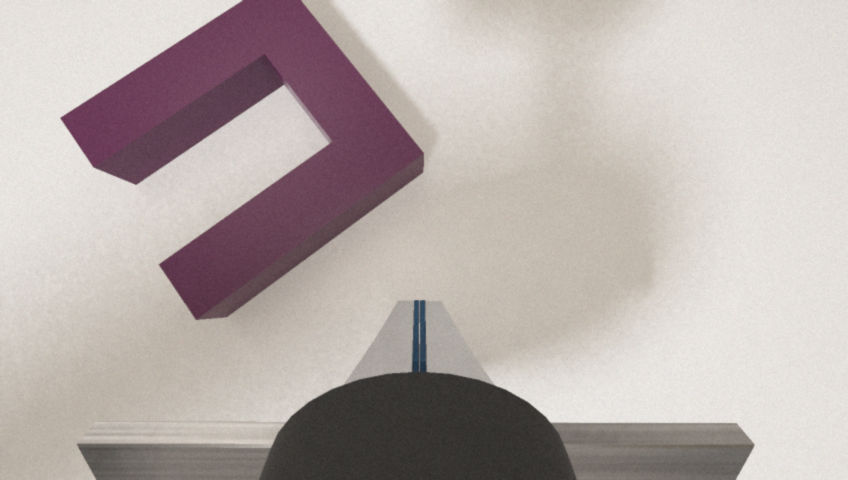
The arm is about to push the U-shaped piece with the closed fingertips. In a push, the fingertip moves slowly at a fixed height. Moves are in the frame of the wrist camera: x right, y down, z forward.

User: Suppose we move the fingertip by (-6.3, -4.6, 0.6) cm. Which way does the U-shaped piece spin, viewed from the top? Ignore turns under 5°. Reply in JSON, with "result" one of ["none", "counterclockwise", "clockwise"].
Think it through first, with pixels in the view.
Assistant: The push goes from (419, 308) to (238, 173).
In the view, it goes mostly left.
The center of mass is at (268, 137).
The push's line passes below the center of mass.
Pushing left, below the center of mass, turns it clockwise.
Answer: {"result": "clockwise"}

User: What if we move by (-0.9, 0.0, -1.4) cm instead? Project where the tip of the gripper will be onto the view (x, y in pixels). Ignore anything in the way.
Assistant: (389, 316)
